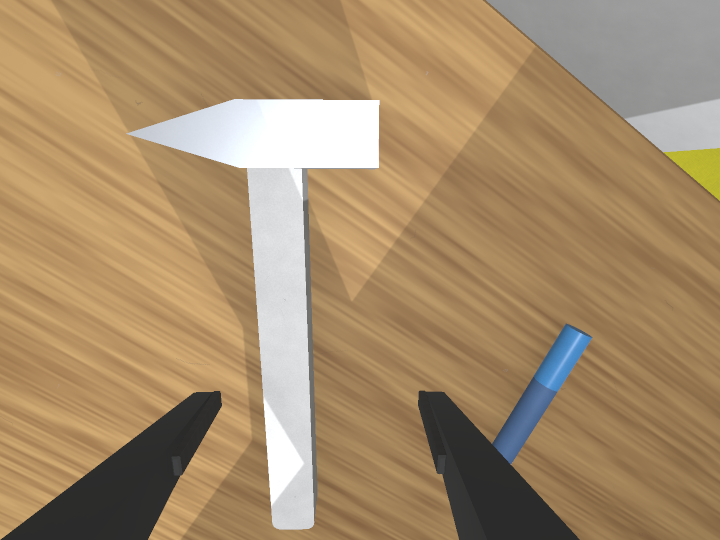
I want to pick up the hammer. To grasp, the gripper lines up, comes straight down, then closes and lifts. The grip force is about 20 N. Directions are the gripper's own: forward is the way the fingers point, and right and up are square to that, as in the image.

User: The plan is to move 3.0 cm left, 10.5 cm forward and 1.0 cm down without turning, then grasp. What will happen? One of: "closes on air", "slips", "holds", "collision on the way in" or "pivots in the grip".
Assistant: pivots in the grip

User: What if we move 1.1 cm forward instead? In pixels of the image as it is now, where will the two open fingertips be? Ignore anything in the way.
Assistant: (232, 379) and (412, 379)

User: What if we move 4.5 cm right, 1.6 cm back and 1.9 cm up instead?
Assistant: (366, 369) and (600, 369)

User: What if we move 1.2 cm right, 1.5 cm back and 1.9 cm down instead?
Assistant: (251, 486) and (465, 484)

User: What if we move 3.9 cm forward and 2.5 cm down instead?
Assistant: (258, 395) and (400, 395)

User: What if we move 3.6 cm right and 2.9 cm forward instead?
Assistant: (339, 354) and (496, 354)

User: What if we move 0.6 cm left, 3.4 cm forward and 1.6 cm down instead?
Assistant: (238, 383) and (387, 383)

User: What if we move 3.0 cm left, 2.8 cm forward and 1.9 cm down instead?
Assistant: (175, 398) and (329, 398)
